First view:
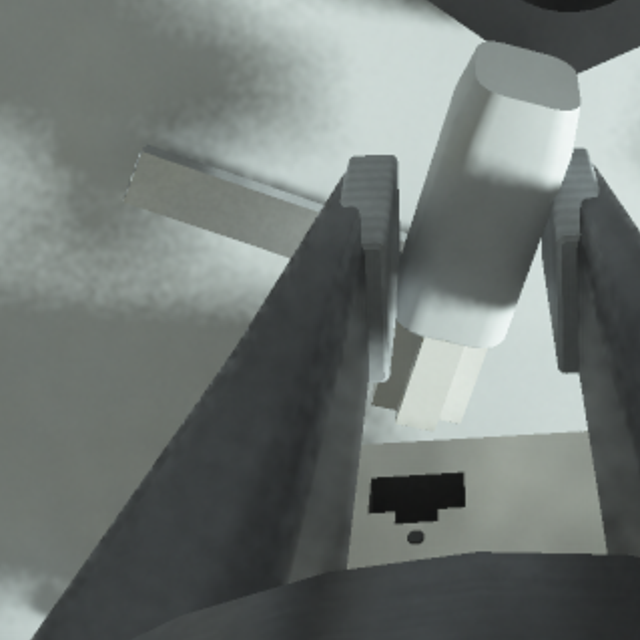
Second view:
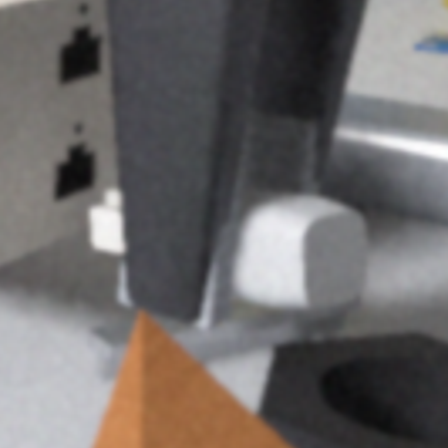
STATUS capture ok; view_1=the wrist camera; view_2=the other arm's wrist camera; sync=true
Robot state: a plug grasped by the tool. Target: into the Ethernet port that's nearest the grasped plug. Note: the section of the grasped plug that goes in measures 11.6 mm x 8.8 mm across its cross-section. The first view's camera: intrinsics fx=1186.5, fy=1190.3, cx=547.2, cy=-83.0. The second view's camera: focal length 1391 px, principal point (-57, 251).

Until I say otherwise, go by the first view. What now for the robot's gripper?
Tilt the plug's rear end 17 degrees left and 12 degrees away from the camera, pivoting on its tip. Move the plug 5.9 mm toward the camera. Then slide it straight in.
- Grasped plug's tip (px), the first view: (416, 396)
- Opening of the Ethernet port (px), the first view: (417, 492)
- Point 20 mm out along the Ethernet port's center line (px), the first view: (412, 344)
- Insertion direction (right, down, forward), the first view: [0.01, 0.98, 0.18]
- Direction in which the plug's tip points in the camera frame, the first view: [-0.30, 0.90, 0.32]
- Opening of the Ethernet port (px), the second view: (75, 175)
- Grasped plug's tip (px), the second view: (119, 220)
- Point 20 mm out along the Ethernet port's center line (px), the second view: (176, 201)
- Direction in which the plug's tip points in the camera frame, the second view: [-0.51, -0.13, 0.85]
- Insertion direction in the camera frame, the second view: [-0.75, -0.24, 0.61]
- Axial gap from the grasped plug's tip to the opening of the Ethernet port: 9.3 mm
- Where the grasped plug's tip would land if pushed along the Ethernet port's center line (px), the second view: (73, 208)
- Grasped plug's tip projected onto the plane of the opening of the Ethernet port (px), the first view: (418, 462)
